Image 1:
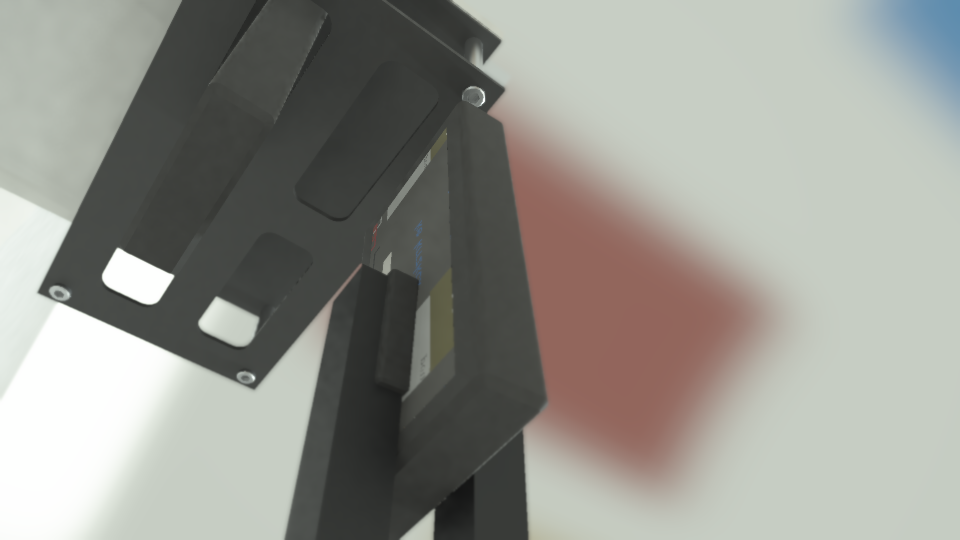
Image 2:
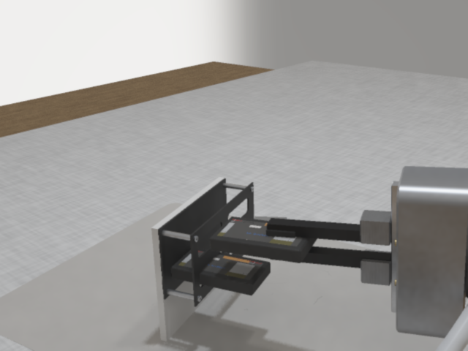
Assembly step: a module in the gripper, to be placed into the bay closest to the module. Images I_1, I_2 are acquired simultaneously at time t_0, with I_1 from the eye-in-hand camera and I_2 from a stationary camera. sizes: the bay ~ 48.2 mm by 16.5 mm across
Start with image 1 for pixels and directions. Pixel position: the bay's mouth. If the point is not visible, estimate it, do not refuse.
(362, 147)
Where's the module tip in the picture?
(430, 180)
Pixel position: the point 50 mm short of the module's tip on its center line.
(430, 330)
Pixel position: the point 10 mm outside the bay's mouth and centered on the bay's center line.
(357, 167)
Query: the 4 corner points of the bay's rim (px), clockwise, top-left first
(387, 54), (445, 94), (342, 226), (287, 195)
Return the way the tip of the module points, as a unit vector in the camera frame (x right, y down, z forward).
[-0.05, -0.64, 0.77]
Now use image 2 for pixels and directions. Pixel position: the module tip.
(220, 232)
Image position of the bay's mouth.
(210, 239)
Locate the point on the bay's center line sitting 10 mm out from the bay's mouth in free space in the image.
(220, 241)
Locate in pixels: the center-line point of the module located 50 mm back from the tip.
(274, 239)
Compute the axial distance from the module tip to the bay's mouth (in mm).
15.9 mm
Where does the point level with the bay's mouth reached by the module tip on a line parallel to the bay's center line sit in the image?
(204, 229)
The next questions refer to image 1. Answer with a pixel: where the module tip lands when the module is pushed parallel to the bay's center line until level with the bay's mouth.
(433, 147)
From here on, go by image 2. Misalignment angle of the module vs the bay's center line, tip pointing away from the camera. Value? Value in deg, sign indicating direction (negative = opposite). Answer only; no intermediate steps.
2
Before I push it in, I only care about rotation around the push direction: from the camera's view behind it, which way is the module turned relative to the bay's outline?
Counterclockwise
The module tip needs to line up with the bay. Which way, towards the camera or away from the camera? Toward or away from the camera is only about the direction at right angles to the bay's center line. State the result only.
away
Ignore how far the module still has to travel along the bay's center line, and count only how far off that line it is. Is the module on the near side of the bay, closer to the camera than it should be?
Yes
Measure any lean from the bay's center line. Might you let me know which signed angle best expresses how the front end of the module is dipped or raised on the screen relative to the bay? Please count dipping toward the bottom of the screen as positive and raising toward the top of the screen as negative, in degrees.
+2°
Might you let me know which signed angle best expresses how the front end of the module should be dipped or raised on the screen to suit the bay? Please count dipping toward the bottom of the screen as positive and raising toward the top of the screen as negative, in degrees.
-2°
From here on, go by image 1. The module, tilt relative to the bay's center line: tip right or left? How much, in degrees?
left, 3 degrees
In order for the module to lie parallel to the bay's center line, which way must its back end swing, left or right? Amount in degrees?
left, 3 degrees
